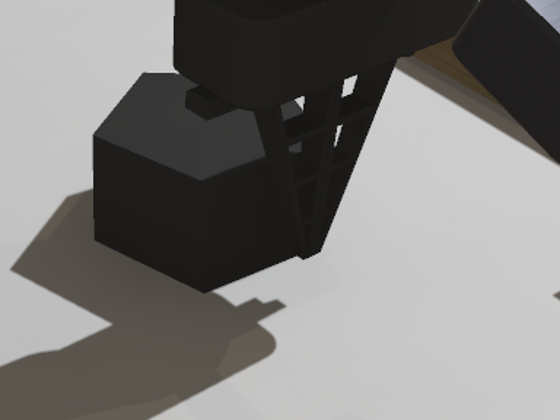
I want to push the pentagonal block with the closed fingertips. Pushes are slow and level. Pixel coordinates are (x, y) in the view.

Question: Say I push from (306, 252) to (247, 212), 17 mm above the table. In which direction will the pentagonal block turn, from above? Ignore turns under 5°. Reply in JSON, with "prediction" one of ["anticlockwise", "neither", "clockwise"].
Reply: {"prediction": "neither"}
